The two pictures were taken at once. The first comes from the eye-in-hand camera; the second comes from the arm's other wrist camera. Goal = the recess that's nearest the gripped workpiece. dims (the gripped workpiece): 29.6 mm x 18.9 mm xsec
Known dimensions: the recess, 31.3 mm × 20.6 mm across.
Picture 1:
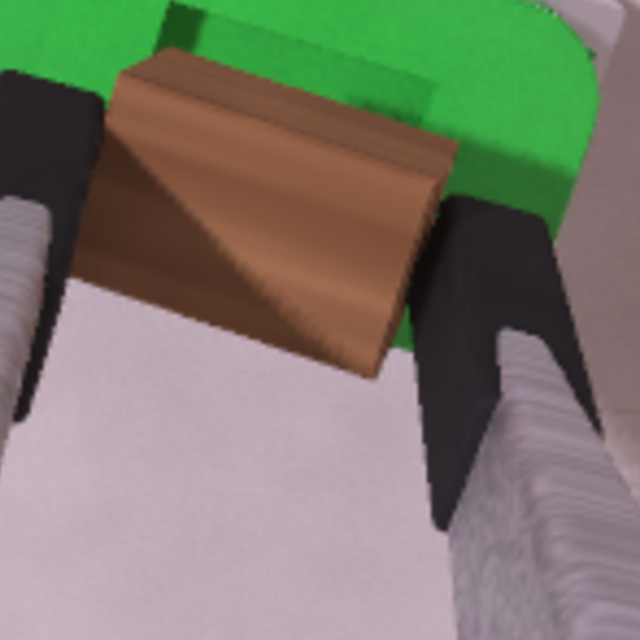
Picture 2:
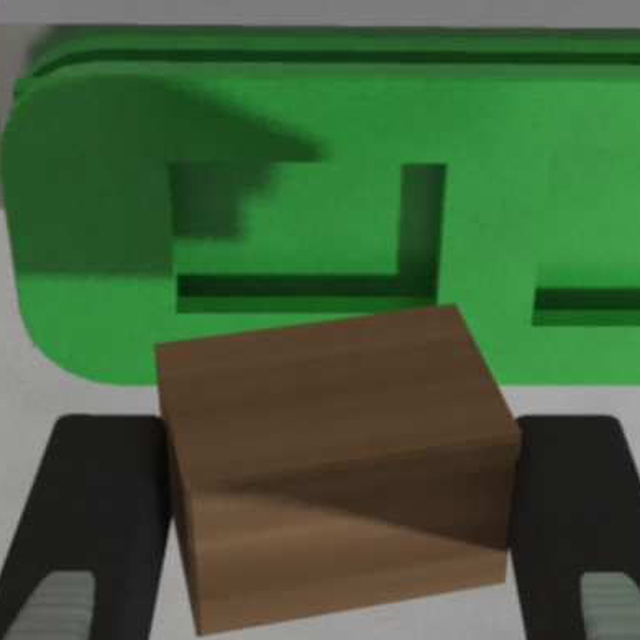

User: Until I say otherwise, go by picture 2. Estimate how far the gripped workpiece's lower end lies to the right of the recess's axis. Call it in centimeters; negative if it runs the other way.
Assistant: 0.0
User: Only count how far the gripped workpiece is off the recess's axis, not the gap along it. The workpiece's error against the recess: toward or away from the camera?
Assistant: Away
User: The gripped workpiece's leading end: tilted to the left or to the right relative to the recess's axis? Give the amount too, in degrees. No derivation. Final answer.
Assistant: left, 12°
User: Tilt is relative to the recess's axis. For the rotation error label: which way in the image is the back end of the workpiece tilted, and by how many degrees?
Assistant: Right, 12°
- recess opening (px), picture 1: x=277, y=128
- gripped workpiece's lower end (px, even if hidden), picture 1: x=286, y=184
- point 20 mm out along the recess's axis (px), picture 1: x=281, y=173
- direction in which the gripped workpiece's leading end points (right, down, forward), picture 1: [0.11, -0.10, 0.99]
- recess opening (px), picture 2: x=307, y=240
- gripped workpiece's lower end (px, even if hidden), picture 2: x=307, y=395
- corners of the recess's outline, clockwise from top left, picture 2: x=165, y=162, x=447, y=163, x=436, y=313, x=175, y=313
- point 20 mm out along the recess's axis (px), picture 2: x=307, y=345
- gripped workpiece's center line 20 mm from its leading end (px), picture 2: x=354, y=534
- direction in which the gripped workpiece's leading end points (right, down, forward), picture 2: [-0.23, -0.59, 0.77]
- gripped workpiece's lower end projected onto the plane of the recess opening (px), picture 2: x=306, y=247
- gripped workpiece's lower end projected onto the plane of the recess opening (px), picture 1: x=280, y=120
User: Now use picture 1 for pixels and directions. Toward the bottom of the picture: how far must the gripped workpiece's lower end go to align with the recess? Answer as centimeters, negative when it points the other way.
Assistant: +0.1
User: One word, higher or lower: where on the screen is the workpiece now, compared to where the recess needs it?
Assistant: higher
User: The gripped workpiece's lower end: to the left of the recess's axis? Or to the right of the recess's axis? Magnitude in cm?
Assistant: 0.0 cm
